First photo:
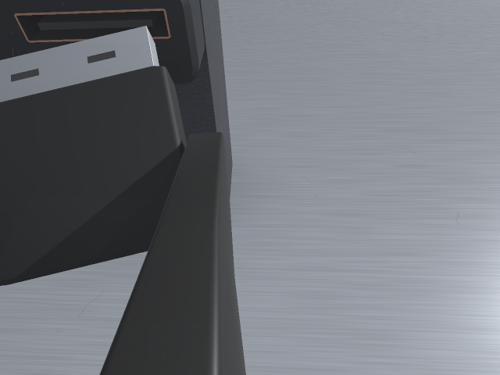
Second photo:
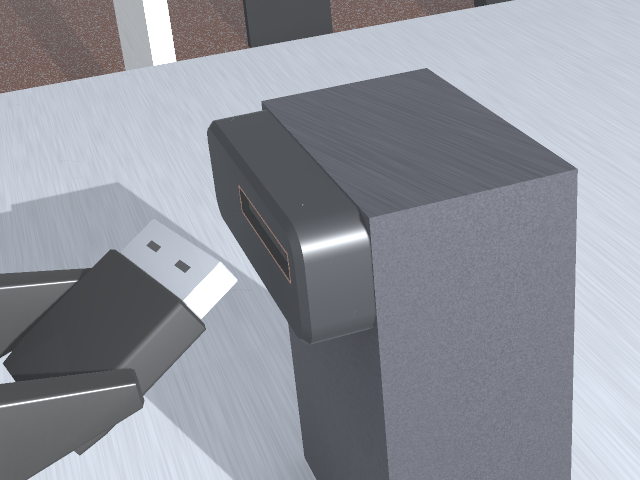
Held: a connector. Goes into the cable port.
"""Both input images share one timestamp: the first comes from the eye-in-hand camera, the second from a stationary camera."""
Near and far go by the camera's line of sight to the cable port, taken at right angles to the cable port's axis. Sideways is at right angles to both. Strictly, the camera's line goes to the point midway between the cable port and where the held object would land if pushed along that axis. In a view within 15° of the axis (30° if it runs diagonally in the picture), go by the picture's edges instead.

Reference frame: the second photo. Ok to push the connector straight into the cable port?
No. Swing the connector's rear end 33 degrees up in the image, pivoting on its leading end. Turn it 4 degrees clockwise, as seen from its rear end. Then slide it straight in.
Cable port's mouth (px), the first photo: (93, 26)
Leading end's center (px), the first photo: (68, 53)
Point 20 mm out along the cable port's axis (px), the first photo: (57, 66)
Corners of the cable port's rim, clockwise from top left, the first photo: (16, 15), (163, 10), (169, 36), (28, 40)
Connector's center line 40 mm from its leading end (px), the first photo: (91, 250)
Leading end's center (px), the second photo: (193, 247)
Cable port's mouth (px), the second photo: (263, 231)
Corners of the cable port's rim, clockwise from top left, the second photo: (239, 186), (287, 254), (290, 281), (242, 211)
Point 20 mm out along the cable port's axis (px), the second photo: (164, 254)
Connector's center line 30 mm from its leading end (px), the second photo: (84, 360)
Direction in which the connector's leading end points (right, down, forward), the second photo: [0.67, -0.72, 0.18]
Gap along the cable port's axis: 14 mm
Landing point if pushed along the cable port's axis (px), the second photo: (263, 231)
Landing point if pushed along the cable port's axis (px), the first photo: (93, 26)
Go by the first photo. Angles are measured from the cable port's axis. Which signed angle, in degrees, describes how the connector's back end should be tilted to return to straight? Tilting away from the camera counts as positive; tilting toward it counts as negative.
-7°
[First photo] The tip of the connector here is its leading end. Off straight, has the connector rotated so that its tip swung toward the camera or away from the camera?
Toward the camera
